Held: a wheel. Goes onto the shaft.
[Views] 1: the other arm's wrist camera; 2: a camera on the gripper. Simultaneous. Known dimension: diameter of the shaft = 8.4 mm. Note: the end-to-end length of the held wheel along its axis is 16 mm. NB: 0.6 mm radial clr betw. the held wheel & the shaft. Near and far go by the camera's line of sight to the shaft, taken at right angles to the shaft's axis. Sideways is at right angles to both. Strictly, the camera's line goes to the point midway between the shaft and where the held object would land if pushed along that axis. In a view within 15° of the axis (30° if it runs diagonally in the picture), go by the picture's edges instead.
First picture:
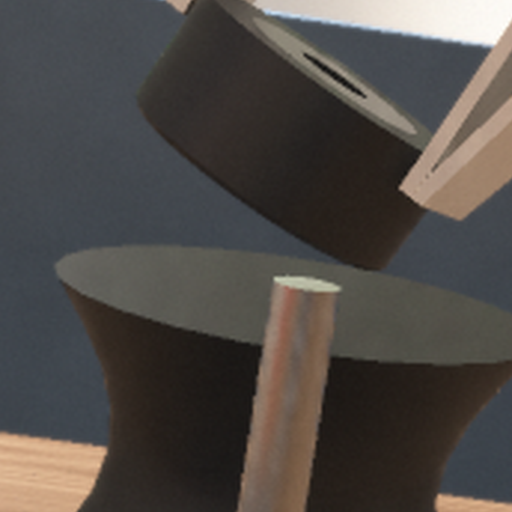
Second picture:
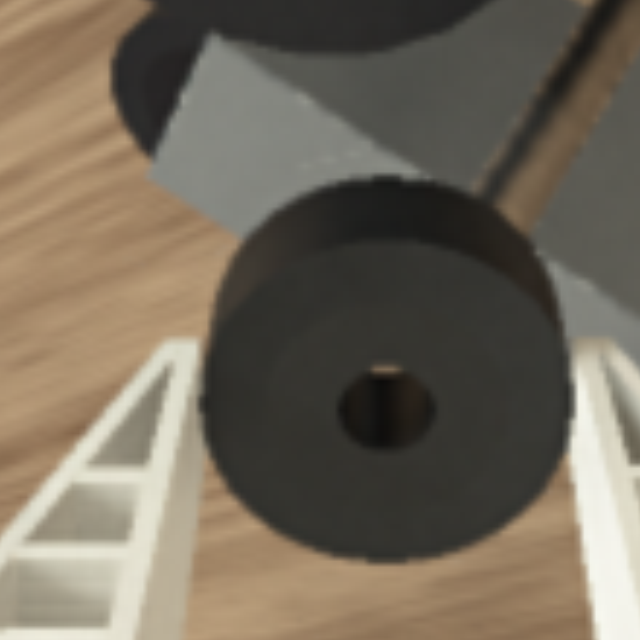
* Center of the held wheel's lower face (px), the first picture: (258, 183)
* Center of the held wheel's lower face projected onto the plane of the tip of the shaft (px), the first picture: (244, 275)
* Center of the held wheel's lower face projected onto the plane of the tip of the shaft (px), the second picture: (426, 270)
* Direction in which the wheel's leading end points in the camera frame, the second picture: [0.01, -0.51, 0.86]
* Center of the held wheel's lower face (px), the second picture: (386, 333)
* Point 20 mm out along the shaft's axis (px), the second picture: (407, 363)
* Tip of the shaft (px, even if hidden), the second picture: (478, 248)
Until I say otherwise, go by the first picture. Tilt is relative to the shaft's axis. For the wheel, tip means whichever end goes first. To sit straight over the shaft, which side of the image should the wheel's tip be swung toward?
Right
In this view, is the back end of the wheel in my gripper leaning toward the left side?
No
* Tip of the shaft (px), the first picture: (307, 283)
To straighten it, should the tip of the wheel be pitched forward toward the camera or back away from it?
The tip should be pitched forward toward the camera.
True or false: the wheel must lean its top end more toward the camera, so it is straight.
False
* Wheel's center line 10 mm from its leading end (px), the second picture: (386, 380)
